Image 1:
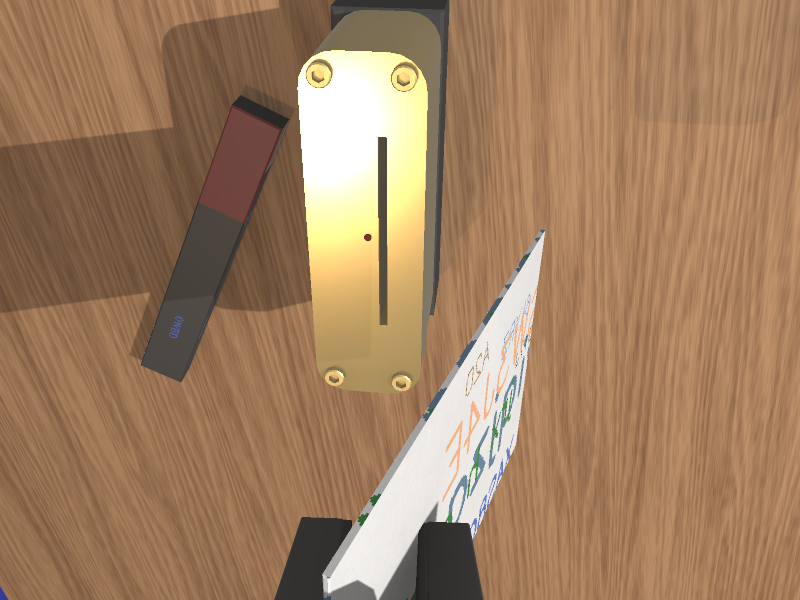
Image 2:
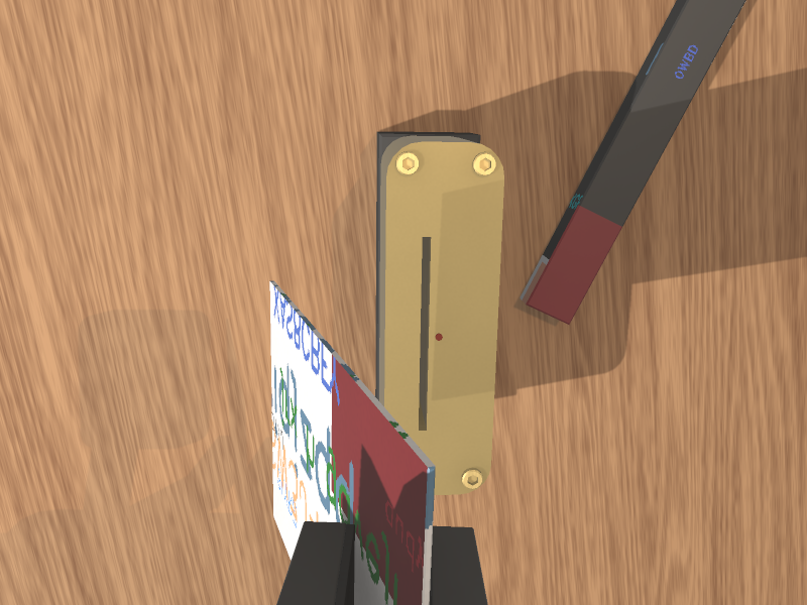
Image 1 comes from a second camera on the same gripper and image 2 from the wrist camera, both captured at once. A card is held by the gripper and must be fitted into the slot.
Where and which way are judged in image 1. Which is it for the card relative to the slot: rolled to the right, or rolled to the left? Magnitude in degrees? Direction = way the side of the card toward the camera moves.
1 deg right
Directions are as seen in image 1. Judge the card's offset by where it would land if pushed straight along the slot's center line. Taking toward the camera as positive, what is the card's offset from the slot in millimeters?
4 mm
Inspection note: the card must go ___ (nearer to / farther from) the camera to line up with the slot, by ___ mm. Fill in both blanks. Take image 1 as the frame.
Farther from, 4 mm
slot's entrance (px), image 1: (382, 238)
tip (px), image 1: (527, 346)
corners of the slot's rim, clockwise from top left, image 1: (377, 137), (386, 137), (387, 325), (379, 324)
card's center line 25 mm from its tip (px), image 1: (490, 418)
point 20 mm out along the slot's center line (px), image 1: (371, 276)
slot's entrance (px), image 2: (424, 336)
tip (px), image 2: (273, 403)
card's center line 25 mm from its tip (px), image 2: (300, 453)
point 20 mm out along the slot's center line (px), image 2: (431, 360)
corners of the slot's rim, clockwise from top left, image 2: (422, 237), (431, 237), (426, 430), (418, 430)
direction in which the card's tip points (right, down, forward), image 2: [-0.35, -0.25, 0.90]
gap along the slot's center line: 45 mm
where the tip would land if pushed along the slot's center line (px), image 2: (290, 341)
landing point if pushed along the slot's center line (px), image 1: (523, 243)
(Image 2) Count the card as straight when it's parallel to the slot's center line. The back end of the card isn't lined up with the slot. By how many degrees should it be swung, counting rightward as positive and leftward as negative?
-17°
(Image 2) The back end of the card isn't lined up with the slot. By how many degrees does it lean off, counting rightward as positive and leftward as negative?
+17°
